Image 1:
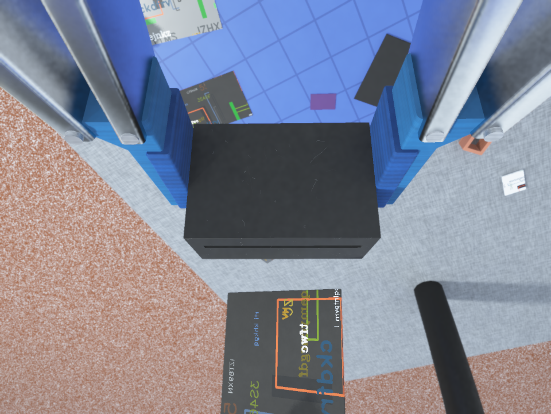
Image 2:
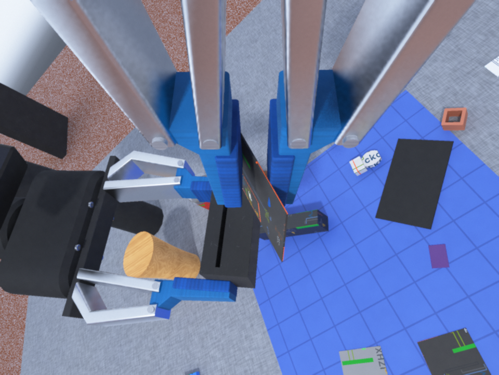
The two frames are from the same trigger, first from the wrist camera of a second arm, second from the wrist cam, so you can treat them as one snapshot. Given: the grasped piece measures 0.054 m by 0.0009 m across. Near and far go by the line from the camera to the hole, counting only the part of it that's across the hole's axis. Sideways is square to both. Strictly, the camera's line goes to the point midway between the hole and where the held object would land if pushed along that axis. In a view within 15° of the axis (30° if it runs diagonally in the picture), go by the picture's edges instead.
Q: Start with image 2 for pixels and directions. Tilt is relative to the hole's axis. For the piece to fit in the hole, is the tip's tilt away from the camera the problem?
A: Yes

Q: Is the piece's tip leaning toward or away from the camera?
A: It's leaning away from the camera.
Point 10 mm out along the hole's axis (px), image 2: [220, 219]
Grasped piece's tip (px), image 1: [279, 290]

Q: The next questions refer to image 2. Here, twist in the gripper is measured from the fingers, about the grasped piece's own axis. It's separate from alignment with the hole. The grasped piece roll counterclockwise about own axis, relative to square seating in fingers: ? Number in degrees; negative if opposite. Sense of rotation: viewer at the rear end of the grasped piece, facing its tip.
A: 26.4
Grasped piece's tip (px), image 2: [261, 222]
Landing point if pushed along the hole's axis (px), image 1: [279, 262]
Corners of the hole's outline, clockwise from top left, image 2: [226, 185], [230, 185], [219, 267], [215, 267]
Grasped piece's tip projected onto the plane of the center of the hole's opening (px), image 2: [262, 228]
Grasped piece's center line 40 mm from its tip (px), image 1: [277, 399]

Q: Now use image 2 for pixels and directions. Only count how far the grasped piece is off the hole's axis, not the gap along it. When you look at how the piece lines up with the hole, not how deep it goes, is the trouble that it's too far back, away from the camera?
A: No

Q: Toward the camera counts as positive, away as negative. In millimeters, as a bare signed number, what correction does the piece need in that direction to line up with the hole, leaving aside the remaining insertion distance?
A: -13.3

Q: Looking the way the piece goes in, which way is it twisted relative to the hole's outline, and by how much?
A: Counterclockwise, 31.6°
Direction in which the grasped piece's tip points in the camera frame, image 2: [0.07, 0.40, 0.91]
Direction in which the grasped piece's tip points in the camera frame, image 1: [0.02, -0.95, 0.31]
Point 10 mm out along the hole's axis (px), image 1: [282, 274]
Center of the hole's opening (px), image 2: [223, 224]
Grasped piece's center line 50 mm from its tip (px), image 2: [257, 191]
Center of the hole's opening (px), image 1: [282, 246]

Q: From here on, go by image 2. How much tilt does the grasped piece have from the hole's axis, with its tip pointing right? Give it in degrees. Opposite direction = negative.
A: -1.9

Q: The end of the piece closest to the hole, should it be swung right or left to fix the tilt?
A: It should be swung right.

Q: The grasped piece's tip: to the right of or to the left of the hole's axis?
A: Right

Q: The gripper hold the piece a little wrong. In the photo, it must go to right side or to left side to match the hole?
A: Left side

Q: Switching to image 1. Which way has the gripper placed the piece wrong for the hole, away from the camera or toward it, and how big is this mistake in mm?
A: Away from the camera, 26.3 mm.

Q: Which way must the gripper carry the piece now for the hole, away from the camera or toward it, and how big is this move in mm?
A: Toward the camera, 26.3 mm.

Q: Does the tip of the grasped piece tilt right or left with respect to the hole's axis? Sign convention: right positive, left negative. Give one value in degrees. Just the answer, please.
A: 1.3
